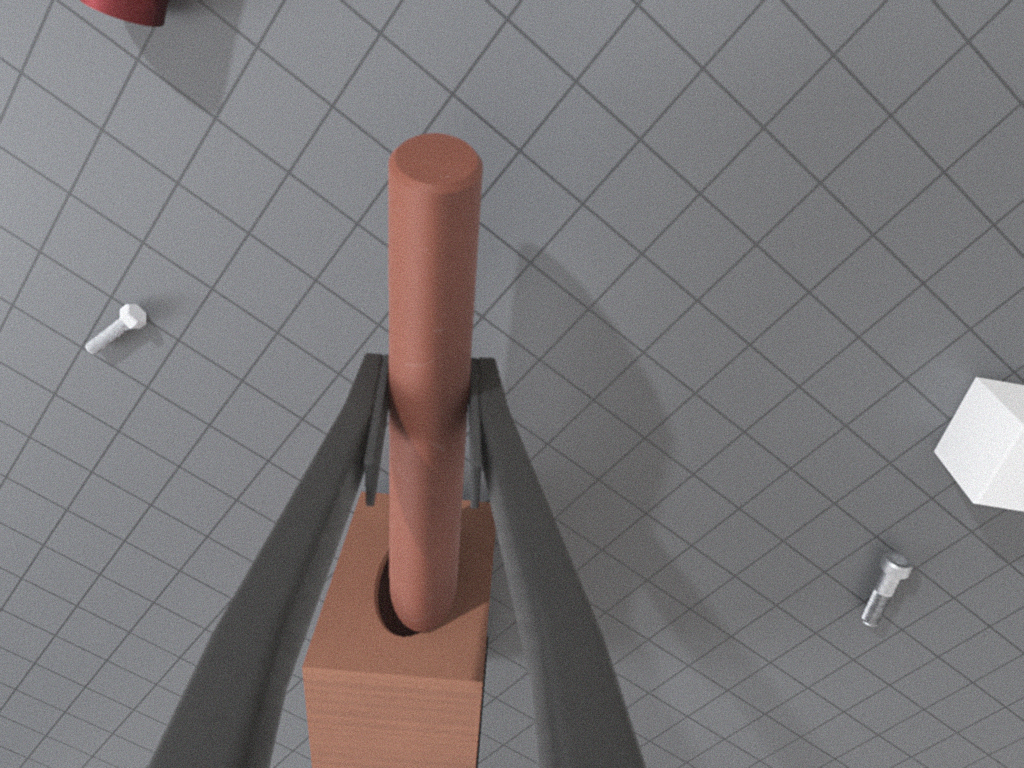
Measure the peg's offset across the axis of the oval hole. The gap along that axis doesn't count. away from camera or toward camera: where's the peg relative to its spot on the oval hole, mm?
toward camera, 1 mm
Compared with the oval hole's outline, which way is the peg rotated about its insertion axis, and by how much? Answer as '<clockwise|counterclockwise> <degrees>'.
counterclockwise 6
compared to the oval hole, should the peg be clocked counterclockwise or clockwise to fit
clockwise
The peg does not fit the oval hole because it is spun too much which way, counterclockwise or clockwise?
counterclockwise
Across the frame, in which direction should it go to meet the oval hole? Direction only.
left
